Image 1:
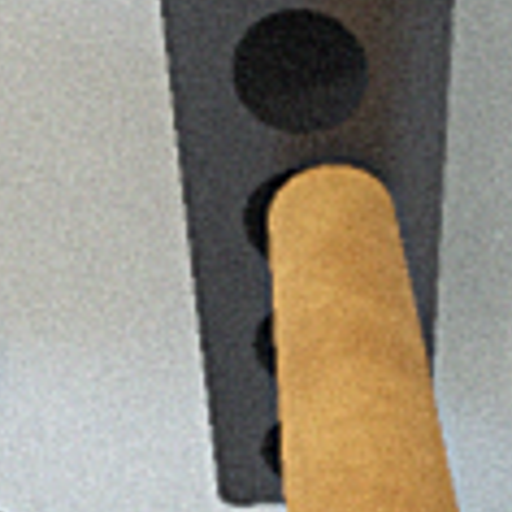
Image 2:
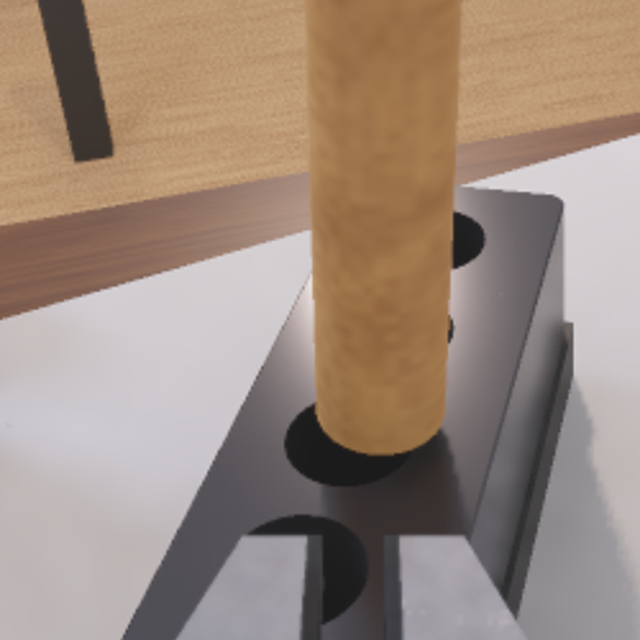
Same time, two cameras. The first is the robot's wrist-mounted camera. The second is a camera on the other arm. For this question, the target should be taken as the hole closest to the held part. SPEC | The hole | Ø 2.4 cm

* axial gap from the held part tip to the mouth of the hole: 3.0 mm
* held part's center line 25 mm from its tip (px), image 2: [381, 309]
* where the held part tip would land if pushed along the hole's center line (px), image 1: [331, 205]
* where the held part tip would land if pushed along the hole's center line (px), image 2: [381, 427]
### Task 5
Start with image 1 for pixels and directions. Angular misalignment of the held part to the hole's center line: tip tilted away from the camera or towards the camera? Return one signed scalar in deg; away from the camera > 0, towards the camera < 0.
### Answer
0
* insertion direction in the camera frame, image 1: [-0.05, -0.62, 0.78]
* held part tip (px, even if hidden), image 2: [380, 415]
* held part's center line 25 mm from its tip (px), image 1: [342, 294]
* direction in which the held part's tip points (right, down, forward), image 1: [-0.13, -0.62, 0.78]
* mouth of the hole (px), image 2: [349, 437]
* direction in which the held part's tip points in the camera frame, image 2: [0.00, 0.83, 0.55]
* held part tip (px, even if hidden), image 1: [331, 214]
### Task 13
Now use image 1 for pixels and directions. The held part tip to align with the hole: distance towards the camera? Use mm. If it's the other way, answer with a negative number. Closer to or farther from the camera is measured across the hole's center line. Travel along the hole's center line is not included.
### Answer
-3.9
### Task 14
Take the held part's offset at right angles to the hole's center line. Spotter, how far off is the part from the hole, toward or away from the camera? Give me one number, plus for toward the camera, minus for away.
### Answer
+3.9 mm
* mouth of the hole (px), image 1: [305, 222]
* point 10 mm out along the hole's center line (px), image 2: [345, 396]
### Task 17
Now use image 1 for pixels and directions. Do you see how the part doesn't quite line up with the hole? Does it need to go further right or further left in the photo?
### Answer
It needs to go further left.
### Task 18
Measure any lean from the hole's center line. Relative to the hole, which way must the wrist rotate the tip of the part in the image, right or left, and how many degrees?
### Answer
Right, 5 degrees
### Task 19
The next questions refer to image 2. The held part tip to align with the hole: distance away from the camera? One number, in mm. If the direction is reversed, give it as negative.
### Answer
-1.7
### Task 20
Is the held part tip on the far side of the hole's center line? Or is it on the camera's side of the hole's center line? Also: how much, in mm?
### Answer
1.7 mm to the far side
